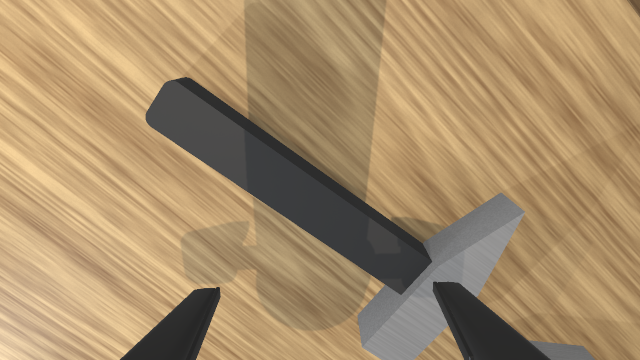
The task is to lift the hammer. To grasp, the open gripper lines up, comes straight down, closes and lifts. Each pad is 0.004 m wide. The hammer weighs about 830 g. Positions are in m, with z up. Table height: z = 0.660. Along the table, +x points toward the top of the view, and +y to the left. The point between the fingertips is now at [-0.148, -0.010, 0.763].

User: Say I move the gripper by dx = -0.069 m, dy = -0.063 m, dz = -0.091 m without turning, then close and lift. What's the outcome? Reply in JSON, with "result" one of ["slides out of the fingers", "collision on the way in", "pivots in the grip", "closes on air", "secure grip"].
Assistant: {"result": "pivots in the grip"}

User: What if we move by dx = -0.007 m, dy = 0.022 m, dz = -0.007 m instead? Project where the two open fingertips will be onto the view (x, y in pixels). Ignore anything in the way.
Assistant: [169, 297] and [371, 291]

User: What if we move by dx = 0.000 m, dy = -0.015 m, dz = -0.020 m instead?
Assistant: [266, 264] and [455, 259]

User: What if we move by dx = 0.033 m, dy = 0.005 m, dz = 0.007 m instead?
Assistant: [192, 218] and [430, 212]

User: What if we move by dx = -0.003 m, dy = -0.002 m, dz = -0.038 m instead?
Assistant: [243, 251] and [415, 247]

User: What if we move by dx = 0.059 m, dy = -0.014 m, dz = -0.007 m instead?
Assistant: [251, 137] and [480, 130]

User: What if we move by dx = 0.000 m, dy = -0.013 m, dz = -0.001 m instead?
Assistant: [253, 290] and [465, 285]

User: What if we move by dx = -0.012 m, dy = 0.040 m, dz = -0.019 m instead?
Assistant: [139, 290] and [326, 285]
